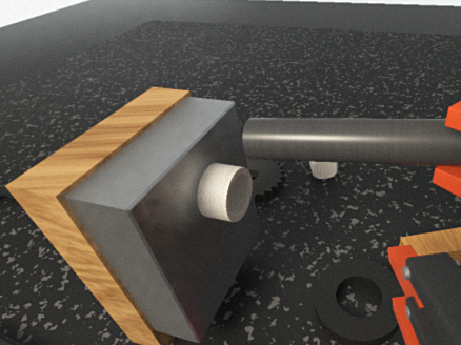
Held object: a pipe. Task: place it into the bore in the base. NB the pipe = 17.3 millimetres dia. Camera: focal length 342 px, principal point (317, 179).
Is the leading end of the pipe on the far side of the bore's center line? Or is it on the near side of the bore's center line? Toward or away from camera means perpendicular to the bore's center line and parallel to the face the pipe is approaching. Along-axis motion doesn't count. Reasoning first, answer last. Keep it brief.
Tip at (251, 138), bore at (239, 194)
Gap along the axis ≈ 7.8 mm
Pushed straight in, it lands at (234, 136)
Its miss has a component of 14.4 px to the near side
Scale that way ≈ 1.04 px/mm
Offset = 14.4 / 1.04 = 13.8 mm
Answer: Near side

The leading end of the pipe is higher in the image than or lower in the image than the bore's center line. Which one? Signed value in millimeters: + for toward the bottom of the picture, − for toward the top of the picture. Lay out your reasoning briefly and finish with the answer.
Tip at (251, 138), bore at (239, 194)
Gap along the axis ≈ 7.8 mm
Pushed straight in, it lands at (234, 136)
Its miss has a component of 56.6 px toward the top of the picture
Scale that way ≈ 2.26 px/mm
Offset = 56.6 / 2.26 = 25.0 mm
Answer: -25.0

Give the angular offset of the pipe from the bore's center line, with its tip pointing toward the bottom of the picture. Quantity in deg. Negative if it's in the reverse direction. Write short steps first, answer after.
Tip at (251, 138)
50 mm back along its center line: (372, 141)
If it were straight, that would be at (370, 155)
The difference has a component of 14.0 px toward the top of the picture
At about 2.6 px/mm, that's 14.0 / 2.6 = 5.4 mm
Its rear end leans asin(5.4 / 50) = 6° that way, so its tip points toward the bottom of the picture
Answer: 6

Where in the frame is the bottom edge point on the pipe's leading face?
(250, 159)

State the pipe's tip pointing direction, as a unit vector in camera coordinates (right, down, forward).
[-0.97, -0.05, 0.22]

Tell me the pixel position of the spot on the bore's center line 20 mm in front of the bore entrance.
(280, 202)

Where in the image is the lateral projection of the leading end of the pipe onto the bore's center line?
(255, 197)
